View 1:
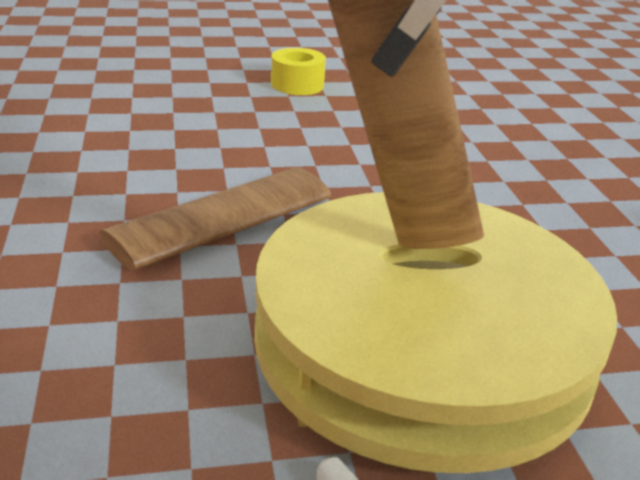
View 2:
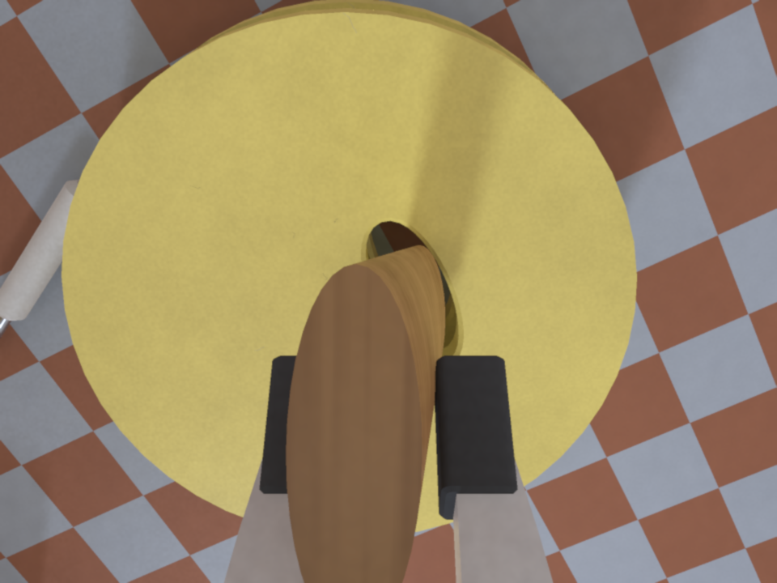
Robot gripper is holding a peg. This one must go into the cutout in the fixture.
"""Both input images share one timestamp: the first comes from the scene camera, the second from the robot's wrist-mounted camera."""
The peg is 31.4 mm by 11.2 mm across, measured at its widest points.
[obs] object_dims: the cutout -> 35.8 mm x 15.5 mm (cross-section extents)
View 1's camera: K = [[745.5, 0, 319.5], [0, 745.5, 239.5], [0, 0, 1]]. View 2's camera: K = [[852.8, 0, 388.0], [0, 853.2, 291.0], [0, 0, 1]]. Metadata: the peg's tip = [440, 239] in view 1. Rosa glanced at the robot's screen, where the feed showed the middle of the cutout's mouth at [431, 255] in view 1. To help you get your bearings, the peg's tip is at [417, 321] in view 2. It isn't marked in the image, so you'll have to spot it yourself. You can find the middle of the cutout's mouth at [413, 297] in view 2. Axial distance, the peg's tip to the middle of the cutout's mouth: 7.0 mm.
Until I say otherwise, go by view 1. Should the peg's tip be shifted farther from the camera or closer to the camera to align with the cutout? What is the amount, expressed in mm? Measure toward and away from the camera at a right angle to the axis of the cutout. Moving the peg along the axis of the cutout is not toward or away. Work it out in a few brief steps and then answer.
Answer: View 1: tip at [440, 239], cutout at [431, 255]
View 2: tip at [417, 321], cutout at [413, 297]
Let g be the gap along the axis, d the offset away from view 1's camera, and s the offset to the right in view 1
s ≈ 2.3 mm
In view 1 it looks 6.3 mm out along the axis: 0.84 g + 0.54 d = 6.3
In view 2 it looks 0.6 mm across the axis (right is positive): 1.0 d = 0.6
Solving: g = 7.1 mm, d = 0.6 mm
Answer: Closer, 0.6 mm
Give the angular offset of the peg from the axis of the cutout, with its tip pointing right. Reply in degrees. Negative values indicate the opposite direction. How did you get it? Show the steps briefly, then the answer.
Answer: Tip at [440, 239]
50 mm back along its center line: [408, 112]
If it were straight, that would be at [463, 108]
The difference has a component of 54.0 px left
At about 3.13 px/mm, that's 54.0 / 3.13 = 17.3 mm
Its tail end leans asin(17.3 / 50) = 20° that way, so its tip points right
Answer: 20
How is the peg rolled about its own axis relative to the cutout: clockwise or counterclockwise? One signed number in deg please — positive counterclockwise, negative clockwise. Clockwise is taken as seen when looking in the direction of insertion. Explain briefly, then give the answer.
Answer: Across its tip, its midline runs from [399, 242] to [483, 235]
Matched to the cutout, that would run from [399, 251] to [481, 226]
So it's rolled about 22° clockwise
Answer: -22
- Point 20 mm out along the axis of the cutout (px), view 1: [439, 207]
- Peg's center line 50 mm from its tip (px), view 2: [401, 356]
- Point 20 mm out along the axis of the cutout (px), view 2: [416, 340]
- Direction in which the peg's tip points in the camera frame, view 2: [0.08, -0.07, 0.99]
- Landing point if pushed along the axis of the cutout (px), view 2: [416, 306]
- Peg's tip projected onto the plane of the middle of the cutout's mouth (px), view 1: [437, 255]
